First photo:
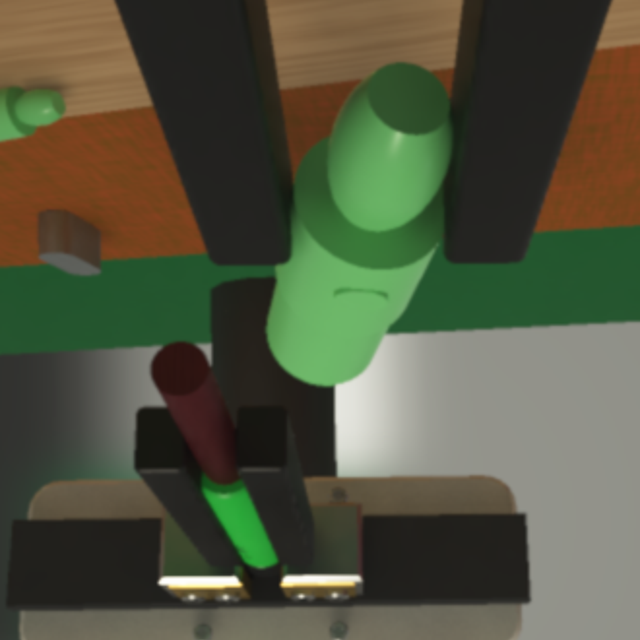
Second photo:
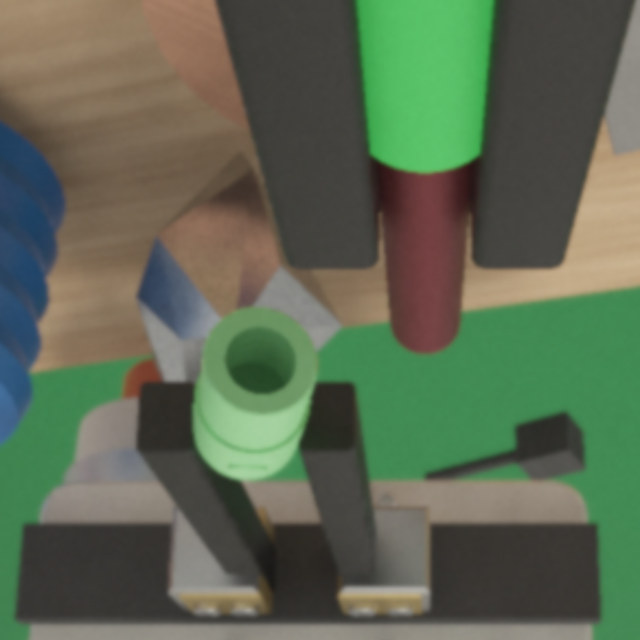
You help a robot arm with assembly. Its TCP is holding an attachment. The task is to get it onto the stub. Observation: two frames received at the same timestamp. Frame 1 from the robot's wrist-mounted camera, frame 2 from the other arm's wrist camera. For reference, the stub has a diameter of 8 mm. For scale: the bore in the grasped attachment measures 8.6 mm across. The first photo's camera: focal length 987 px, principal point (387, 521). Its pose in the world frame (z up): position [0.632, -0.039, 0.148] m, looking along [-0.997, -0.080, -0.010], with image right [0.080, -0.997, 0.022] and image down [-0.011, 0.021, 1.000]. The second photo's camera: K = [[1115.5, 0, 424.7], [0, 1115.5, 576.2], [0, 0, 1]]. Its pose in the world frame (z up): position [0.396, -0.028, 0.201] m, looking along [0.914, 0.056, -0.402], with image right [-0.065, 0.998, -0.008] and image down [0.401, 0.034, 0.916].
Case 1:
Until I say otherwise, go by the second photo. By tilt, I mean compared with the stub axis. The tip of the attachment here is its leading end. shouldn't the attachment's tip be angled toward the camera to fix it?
no
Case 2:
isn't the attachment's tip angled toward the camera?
yes
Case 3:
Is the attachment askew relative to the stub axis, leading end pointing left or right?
Right
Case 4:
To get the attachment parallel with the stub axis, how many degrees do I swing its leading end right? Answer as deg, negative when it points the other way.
-12
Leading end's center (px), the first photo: (322, 334)
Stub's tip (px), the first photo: (179, 368)
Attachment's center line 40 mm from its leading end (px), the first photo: (397, 129)
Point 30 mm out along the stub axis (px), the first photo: (124, 254)
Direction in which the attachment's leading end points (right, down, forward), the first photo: [-0.22, 0.26, 0.94]
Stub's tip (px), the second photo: (425, 320)
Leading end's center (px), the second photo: (260, 360)
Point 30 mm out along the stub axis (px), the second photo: (425, 406)
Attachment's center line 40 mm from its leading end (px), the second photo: (242, 447)
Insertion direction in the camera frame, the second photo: [0.00, -0.17, -0.99]
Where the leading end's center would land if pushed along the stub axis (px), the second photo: (246, 324)
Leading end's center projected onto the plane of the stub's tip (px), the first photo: (326, 370)
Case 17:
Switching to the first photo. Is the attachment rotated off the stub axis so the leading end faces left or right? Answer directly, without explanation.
Left
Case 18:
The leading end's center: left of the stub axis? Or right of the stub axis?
Right
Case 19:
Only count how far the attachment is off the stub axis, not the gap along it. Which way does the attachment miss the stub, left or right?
right
